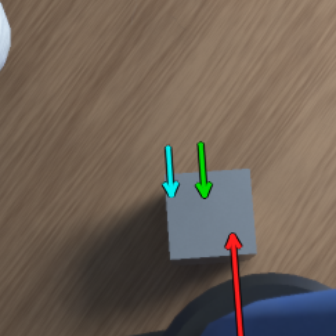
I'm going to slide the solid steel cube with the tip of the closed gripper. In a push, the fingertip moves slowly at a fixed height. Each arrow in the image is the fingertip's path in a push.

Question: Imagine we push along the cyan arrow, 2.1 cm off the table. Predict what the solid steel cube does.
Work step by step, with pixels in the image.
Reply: The push goes from [168, 147] to [171, 194].
In the image, it goes mostly down.
The center of mass is at [209, 219].
The push's line passes left of the center of mass.
Pushing down, left of the center of mass, turns it counterclockwise.
Answer: It slides, and turns counterclockwise by about 15° (seen from above).
